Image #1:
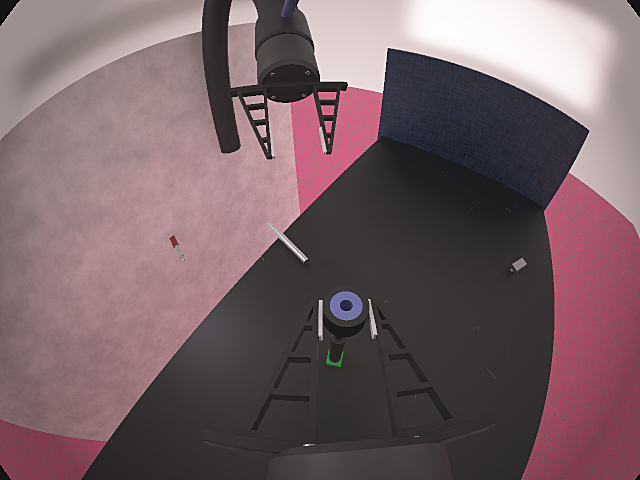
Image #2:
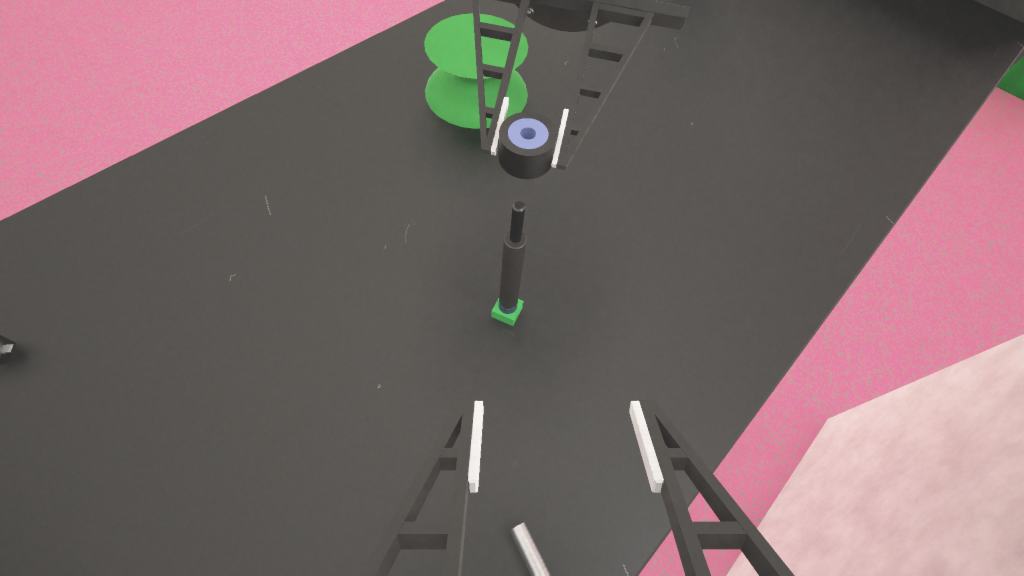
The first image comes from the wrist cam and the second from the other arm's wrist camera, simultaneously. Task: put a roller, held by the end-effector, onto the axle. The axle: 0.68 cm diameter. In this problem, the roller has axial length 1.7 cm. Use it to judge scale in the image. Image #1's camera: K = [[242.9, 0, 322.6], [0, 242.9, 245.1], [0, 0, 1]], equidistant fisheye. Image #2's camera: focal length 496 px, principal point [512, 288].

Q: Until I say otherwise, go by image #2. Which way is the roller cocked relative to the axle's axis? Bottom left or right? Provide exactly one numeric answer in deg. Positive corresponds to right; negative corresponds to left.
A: 1

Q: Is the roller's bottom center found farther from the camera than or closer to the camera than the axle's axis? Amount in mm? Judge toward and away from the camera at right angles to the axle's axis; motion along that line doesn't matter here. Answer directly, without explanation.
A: farther, 6.3 mm
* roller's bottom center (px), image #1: [344, 317]
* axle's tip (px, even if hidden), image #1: [340, 324]
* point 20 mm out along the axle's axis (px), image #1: [342, 313]
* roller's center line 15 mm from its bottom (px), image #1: [346, 306]
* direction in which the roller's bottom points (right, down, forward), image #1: [0.00, 0.67, 0.74]
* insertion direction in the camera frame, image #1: [0.00, 0.63, 0.78]
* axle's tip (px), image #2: [519, 205]
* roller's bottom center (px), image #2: [525, 158]
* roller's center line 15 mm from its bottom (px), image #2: [527, 136]
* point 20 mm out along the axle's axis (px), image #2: [522, 179]
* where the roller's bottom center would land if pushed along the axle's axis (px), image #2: [521, 196]
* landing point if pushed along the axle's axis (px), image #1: [341, 332]
